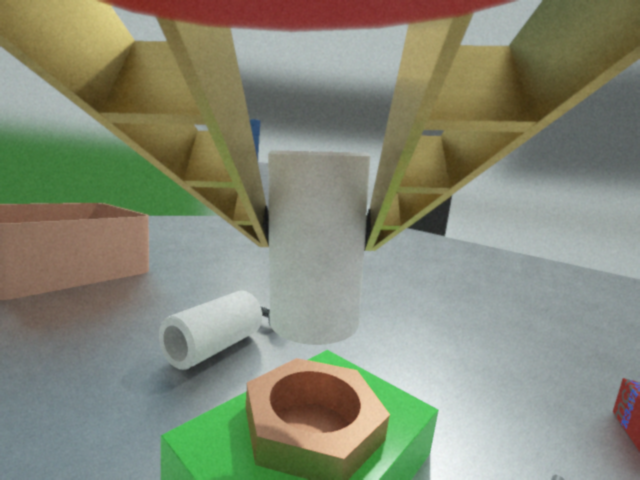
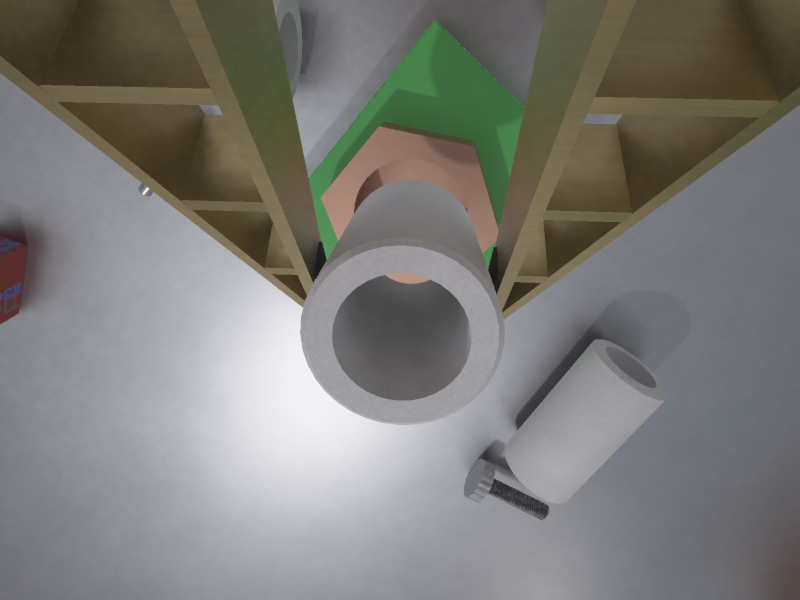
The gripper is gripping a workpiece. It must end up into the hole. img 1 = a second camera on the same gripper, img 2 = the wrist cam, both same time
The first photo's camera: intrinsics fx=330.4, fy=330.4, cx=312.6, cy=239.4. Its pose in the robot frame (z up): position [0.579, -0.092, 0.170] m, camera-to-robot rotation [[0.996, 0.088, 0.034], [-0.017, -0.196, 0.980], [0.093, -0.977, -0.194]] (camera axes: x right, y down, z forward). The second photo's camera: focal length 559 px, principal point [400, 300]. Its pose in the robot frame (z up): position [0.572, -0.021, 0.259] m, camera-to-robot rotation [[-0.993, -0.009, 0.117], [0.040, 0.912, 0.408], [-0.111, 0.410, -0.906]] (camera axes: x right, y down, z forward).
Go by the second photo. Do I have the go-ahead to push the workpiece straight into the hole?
Not yet. Swing the workpiece's back end 3° to the left and 5° away from the viewer, pivoting on its tip. Shift the workpiece 2.6 mm to the left and 3.8 mm away from the viewer. Then push it straight in.
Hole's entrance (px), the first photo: [315, 397]
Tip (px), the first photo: [314, 319]
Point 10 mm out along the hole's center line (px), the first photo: [317, 376]
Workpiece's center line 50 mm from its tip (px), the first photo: [318, 189]
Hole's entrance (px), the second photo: [410, 216]
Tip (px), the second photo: [411, 243]
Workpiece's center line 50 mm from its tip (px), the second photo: [404, 311]
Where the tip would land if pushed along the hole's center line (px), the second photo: [421, 208]
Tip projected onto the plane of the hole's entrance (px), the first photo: [306, 401]

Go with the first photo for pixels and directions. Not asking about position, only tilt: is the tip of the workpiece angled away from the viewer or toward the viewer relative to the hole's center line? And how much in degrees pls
Away, 4°

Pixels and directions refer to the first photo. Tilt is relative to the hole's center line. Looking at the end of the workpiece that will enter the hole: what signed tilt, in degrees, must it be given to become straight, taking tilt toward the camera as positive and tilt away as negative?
4°

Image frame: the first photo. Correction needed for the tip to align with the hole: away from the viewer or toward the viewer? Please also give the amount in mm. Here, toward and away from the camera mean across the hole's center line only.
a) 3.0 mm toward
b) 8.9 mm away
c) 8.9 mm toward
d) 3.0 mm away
d

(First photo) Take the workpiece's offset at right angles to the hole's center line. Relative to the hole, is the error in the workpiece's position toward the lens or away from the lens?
Toward the lens
